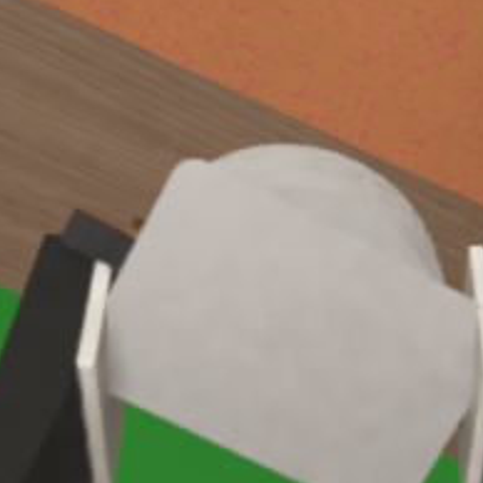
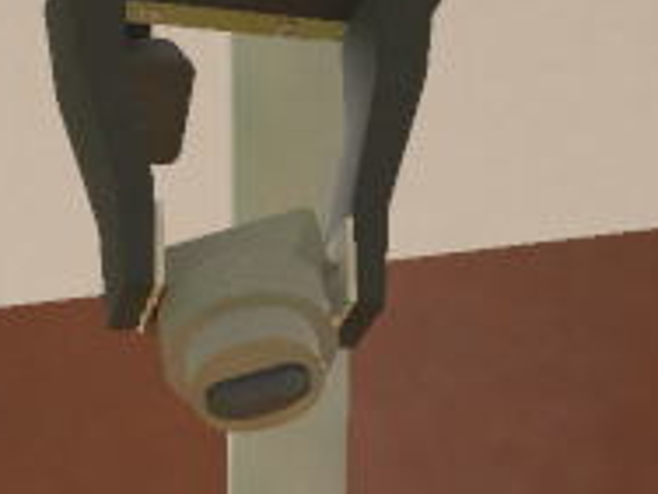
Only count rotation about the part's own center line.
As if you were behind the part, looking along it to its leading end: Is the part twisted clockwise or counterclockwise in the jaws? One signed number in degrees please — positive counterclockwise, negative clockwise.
-27
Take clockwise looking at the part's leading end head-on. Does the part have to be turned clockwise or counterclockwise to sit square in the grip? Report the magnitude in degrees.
27° clockwise
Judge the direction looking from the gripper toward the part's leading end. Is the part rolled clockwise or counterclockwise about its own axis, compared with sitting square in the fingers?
clockwise
